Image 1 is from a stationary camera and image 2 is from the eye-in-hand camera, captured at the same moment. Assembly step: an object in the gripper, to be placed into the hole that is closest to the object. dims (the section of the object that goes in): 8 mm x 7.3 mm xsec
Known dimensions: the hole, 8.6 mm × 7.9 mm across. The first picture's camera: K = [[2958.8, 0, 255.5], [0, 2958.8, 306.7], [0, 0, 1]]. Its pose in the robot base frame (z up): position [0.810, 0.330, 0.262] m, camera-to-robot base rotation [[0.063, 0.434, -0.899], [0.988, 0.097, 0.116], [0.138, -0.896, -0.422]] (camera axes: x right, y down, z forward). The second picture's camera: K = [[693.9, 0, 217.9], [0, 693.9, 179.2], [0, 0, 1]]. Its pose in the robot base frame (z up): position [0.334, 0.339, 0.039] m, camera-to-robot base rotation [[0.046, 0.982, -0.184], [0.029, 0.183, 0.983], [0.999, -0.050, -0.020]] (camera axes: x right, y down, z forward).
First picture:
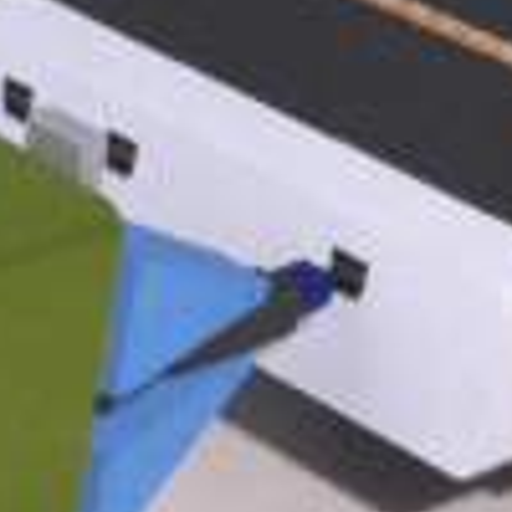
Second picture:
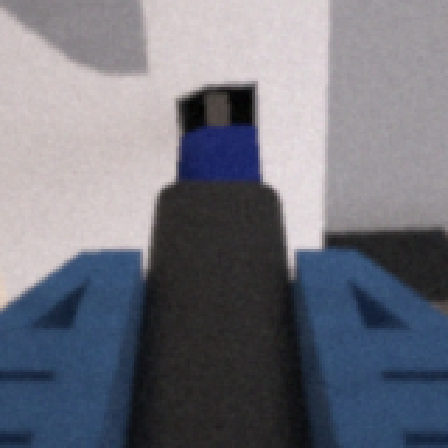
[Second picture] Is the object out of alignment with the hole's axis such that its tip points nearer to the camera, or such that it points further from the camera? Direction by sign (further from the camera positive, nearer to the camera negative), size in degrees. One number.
-3
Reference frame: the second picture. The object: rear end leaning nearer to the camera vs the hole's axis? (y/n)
No
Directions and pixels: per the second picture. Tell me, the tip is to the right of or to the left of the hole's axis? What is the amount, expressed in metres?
0.0000 m
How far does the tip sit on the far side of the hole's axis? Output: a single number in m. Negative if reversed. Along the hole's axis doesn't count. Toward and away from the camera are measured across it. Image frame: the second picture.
-0.0001
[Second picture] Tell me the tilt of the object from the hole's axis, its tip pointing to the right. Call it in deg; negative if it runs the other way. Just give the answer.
1
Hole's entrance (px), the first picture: (347, 275)
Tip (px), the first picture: (318, 284)
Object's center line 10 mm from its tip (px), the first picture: (282, 297)
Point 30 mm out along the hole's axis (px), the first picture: (234, 310)
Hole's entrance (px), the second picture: (218, 124)
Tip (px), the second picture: (218, 160)
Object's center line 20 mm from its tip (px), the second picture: (218, 309)
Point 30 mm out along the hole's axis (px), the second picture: (222, 321)
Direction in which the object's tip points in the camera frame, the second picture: [0.00, -0.56, 0.83]
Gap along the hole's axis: 0.0078 m
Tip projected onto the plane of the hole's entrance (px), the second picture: (217, 124)
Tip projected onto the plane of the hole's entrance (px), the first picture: (347, 275)
